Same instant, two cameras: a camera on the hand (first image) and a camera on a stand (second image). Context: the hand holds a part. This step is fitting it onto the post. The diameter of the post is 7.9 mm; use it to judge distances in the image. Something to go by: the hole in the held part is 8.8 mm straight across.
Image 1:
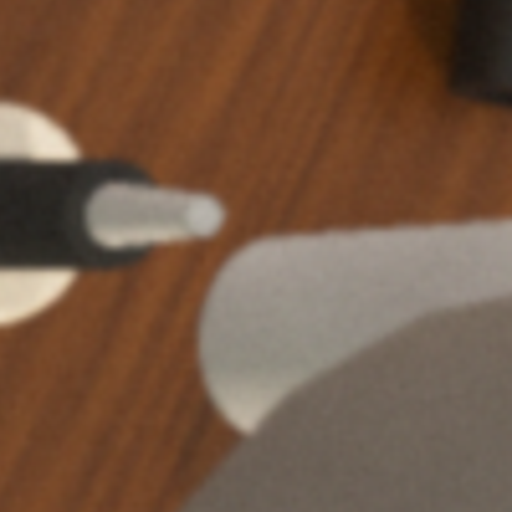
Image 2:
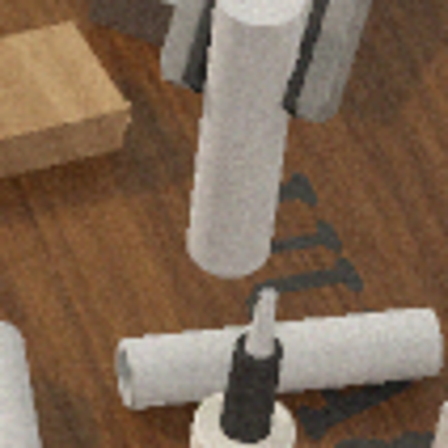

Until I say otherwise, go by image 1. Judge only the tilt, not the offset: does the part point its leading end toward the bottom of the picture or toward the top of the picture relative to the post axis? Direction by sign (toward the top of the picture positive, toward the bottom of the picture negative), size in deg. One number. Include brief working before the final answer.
Leading end at [278, 338]
10 mm back along its center line: [391, 335]
If it were straight, that would be at [375, 346]
The difference has a component of 11.6 px toward the top of the picture
At about 18.04 px/mm, that's 11.6 / 18.04 = 0.6 mm
Its rear end leans asin(0.6 / 10) = 3° that way, so its leading end points toward the bottom of the picture
So: -3
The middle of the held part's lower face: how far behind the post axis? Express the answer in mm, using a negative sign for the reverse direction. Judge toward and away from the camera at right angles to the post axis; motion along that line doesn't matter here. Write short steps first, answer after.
Image 1: leading end at [278, 338], post at [204, 215]
Image 2: leading end at [228, 246], post at [268, 294]
Let g be the gap along the axis, d the offset away from image 1's camera, and s the offset downward in image 1
s ≈ 7.1 mm
In image 1 it looks 4.5 mm out along the axis: 0.51 g + 0.86 d - 0.04 s = 4.5
In image 2 it looks 5.8 mm out along the axis: 0.72 g - 0.53 d + 0.45 s = 5.8
Solving: g = 5.4 mm, d = 2.4 mm
So: 2.4
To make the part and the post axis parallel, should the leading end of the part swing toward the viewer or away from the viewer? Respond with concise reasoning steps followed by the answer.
If it were straight, the part would be seen about 33° from end-on
It's seen about 39° from end-on
Its rear end leans 39 - 33 = 6° away from the viewer, so its leading end points toward the viewer
So: Away
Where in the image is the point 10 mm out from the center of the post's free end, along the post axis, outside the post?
[295, 216]
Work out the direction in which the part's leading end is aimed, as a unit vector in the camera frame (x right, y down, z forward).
[-0.76, 0.12, 0.64]
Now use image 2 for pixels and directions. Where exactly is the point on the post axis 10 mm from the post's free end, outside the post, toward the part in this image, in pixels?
[277, 245]
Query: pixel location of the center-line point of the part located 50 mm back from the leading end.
[258, 12]
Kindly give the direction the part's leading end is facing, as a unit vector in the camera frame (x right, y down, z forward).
[0.03, 0.62, 0.78]
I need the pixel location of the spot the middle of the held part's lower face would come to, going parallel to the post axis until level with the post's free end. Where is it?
[223, 273]
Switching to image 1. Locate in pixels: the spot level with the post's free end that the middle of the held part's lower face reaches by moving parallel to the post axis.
[229, 334]
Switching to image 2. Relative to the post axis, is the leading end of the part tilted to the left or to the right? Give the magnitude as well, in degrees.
Right, 1°
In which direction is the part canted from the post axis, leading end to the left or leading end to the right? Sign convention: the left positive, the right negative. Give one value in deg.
-1
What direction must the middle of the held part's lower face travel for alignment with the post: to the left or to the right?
Right
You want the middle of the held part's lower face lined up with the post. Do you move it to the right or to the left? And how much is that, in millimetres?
Right, 6.9 mm
